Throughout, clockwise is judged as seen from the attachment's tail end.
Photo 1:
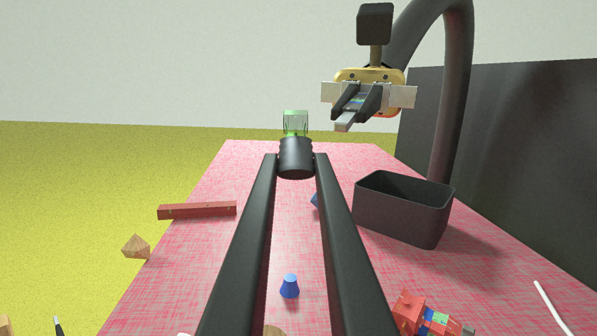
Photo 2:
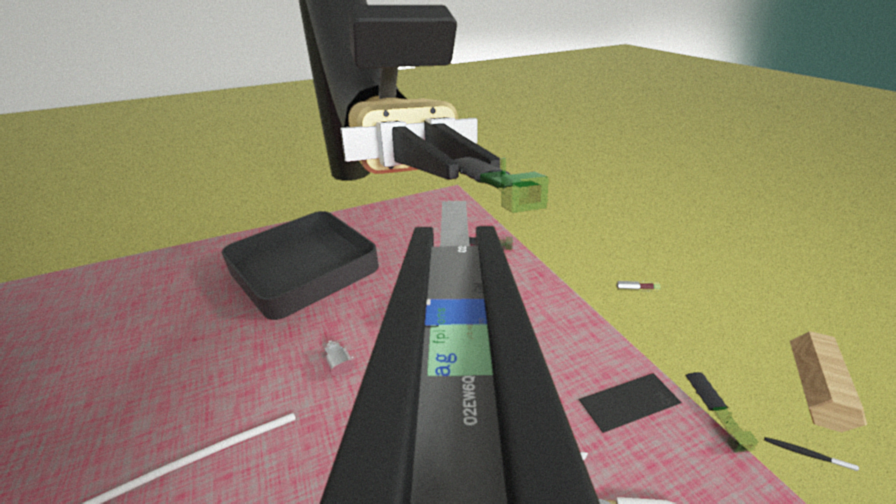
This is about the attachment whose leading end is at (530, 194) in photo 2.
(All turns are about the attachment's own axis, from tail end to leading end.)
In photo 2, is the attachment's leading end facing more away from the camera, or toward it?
toward
